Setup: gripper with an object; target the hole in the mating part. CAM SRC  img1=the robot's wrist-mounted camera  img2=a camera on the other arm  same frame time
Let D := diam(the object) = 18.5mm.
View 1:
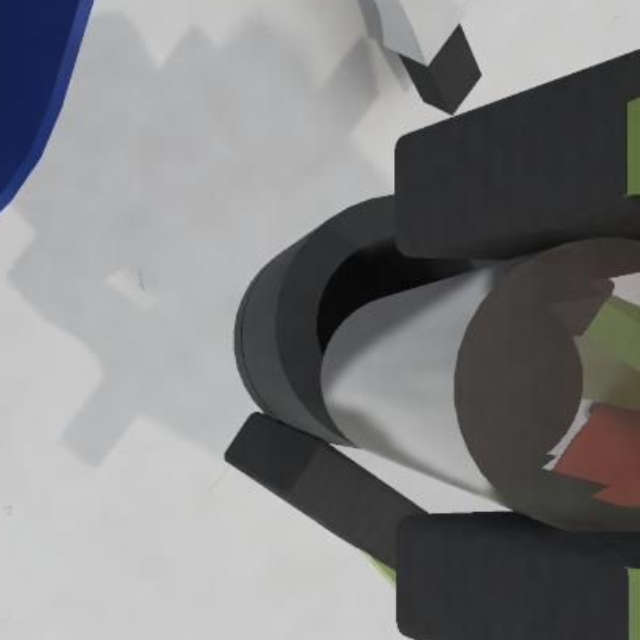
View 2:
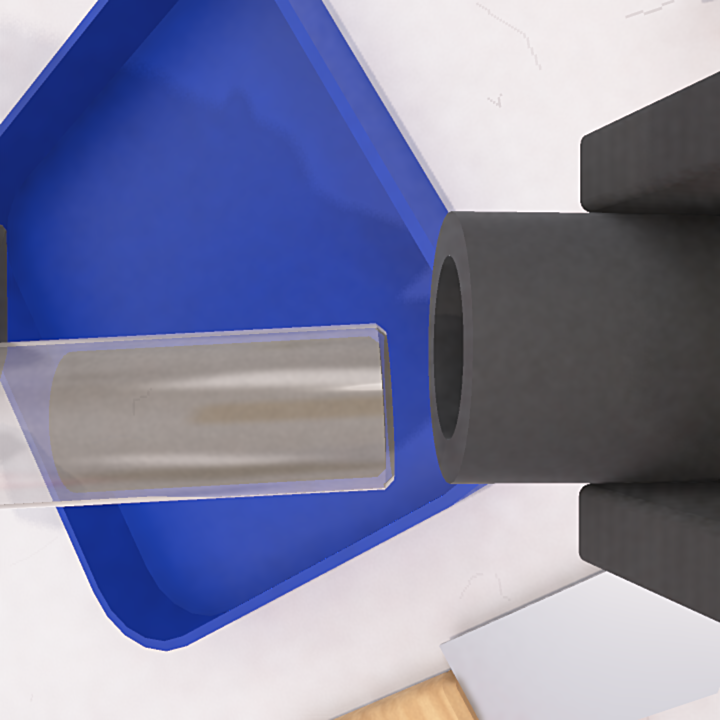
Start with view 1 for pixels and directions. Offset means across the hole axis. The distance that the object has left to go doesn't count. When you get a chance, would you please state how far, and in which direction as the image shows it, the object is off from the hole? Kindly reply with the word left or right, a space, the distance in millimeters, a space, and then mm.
left 2.2 mm
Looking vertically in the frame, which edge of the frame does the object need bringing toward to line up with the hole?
The top edge
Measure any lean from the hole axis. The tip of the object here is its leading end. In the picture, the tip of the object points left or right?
right
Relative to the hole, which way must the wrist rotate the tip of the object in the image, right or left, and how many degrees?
Left, 4 degrees
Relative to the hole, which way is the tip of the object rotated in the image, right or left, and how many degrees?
Right, 4 degrees
